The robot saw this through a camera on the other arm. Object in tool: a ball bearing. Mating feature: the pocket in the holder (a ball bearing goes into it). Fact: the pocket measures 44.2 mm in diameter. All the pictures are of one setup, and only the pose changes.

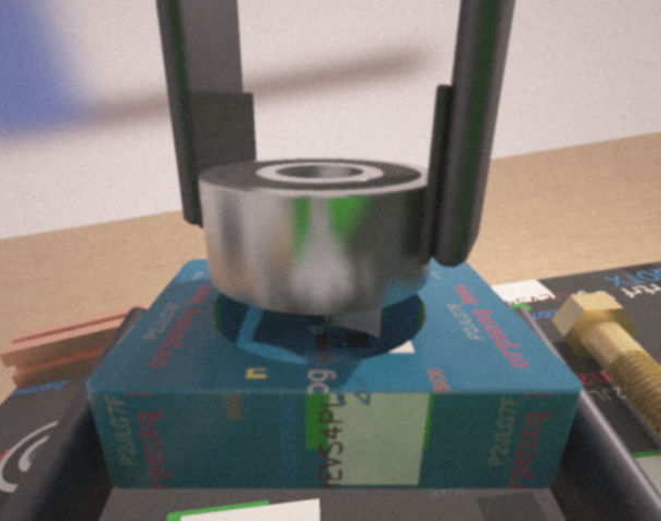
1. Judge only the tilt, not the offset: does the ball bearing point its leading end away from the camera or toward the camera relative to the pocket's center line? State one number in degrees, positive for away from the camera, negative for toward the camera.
0.0

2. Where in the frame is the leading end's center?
[319, 262]

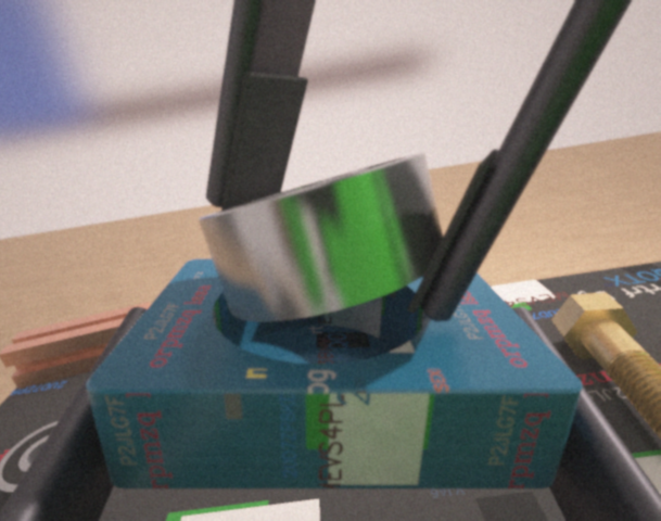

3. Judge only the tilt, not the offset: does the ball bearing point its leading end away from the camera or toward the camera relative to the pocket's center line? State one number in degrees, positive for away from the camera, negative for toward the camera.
-8.7

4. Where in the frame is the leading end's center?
[335, 274]

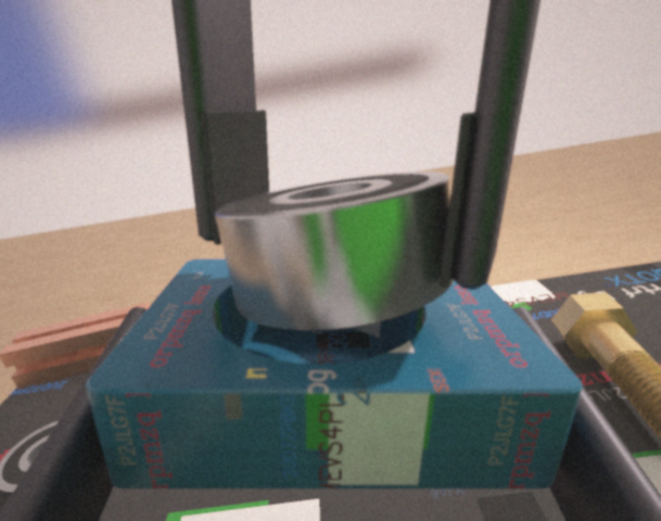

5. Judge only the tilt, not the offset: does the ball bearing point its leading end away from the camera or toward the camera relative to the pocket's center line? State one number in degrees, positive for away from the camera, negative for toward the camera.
-4.6

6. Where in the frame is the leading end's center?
[342, 280]

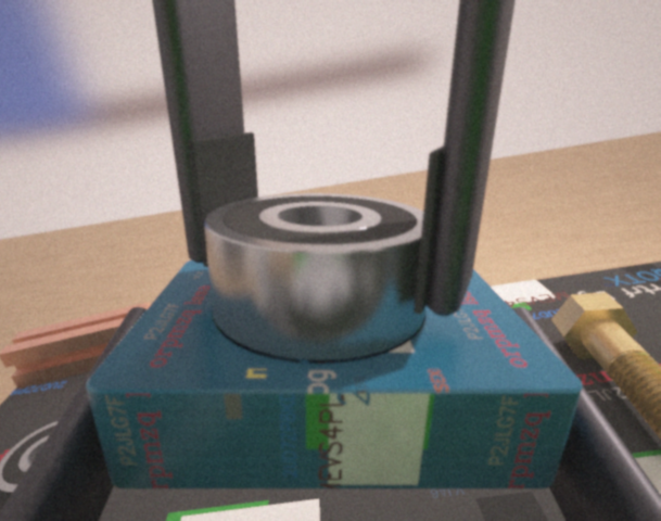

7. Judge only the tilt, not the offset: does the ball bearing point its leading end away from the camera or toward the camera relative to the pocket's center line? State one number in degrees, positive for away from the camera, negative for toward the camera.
-0.5

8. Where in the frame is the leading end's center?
[318, 299]

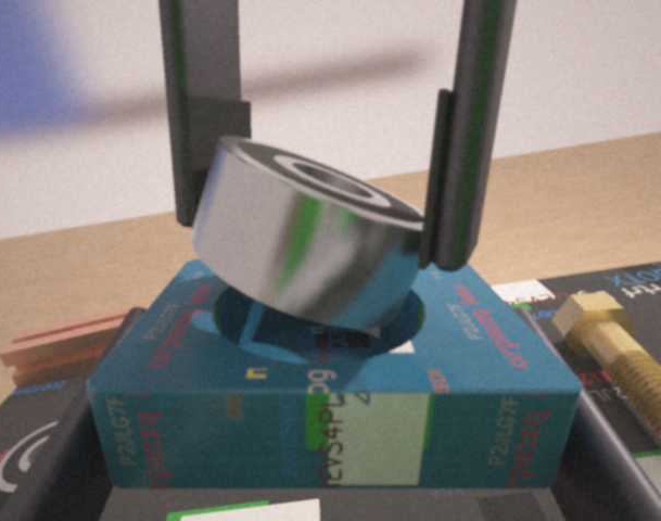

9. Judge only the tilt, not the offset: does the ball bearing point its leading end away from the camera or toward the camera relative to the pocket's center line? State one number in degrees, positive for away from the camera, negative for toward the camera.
-0.3

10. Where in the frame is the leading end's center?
[299, 264]

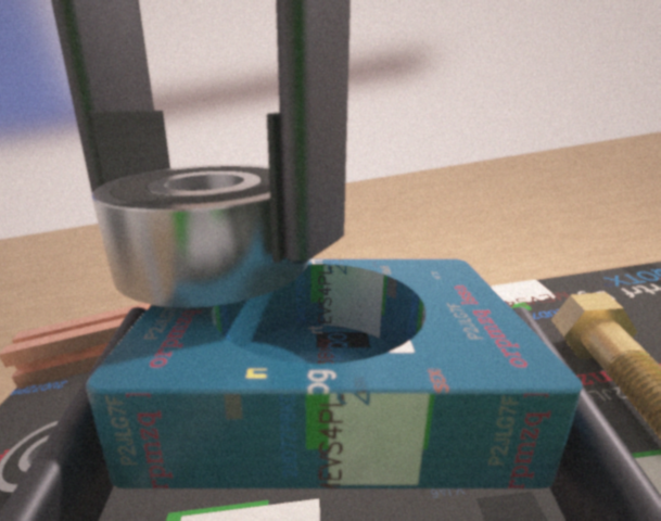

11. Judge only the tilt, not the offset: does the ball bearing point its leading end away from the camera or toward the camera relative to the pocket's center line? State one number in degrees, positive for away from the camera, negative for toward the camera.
+2.0

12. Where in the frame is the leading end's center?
[215, 260]

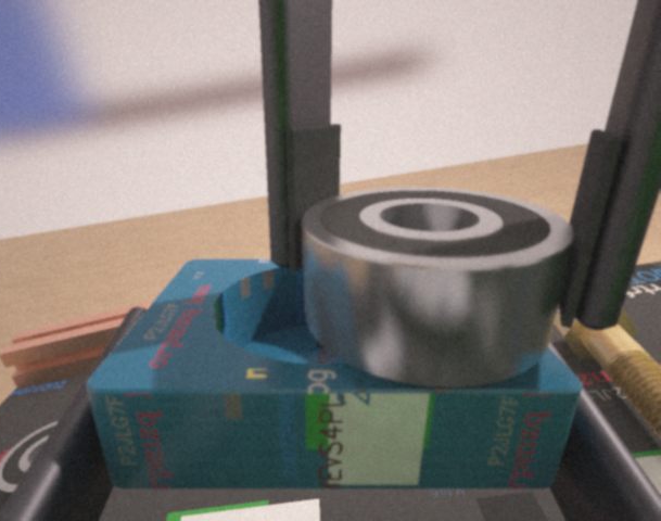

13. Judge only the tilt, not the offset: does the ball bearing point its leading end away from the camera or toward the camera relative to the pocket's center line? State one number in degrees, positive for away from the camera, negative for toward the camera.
+2.4

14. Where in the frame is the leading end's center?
[419, 308]
